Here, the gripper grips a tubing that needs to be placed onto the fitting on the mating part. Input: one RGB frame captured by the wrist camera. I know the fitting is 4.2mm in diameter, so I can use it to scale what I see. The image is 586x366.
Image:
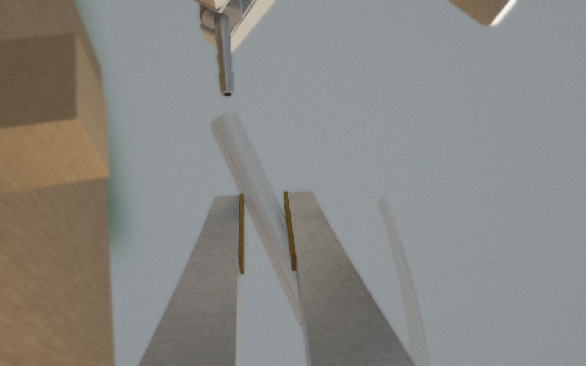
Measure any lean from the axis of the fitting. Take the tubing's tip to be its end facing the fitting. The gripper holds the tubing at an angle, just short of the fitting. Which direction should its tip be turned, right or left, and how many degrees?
Right, 18 degrees
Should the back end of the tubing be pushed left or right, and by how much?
Left, 18°
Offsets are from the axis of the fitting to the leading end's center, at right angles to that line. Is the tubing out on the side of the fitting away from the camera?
Yes
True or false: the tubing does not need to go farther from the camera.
True
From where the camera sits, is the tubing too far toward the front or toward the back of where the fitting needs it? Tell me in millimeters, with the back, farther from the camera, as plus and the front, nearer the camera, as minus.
+3.6 mm
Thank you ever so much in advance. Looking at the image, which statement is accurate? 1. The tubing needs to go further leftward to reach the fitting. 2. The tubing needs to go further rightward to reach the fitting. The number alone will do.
2
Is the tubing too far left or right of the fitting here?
left
